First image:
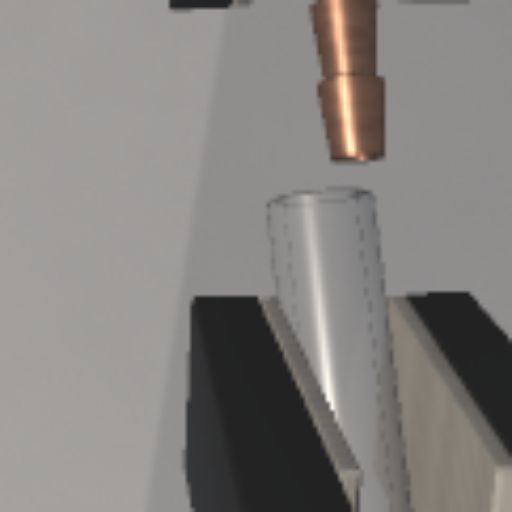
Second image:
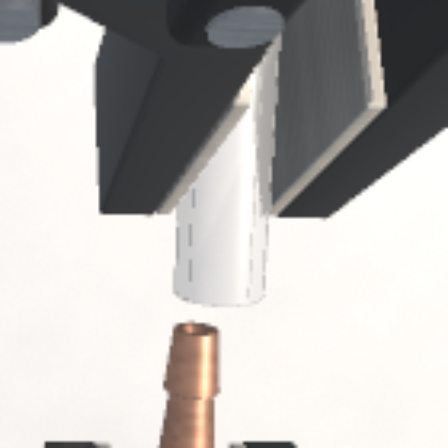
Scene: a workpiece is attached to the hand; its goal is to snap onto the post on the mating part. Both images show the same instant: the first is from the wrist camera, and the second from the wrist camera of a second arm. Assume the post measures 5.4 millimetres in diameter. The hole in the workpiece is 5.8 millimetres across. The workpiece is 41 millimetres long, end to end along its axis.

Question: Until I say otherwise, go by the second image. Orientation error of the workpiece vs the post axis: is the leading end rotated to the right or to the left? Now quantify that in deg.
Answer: right, 2 degrees
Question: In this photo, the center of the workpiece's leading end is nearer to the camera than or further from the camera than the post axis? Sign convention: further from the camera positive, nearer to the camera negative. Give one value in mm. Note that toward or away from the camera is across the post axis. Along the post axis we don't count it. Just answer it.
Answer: +3.3
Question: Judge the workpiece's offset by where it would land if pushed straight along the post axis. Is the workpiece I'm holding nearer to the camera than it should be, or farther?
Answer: It's farther than it should be.
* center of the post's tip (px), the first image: (357, 158)
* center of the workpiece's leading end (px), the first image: (319, 196)
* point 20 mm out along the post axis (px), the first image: (382, 414)
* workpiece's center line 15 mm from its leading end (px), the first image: (340, 385)
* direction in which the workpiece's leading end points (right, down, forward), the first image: [-0.06, -0.97, 0.22]
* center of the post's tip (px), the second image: (196, 328)
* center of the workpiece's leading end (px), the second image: (218, 295)
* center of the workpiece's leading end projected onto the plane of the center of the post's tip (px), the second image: (216, 320)
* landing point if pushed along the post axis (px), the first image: (316, 165)
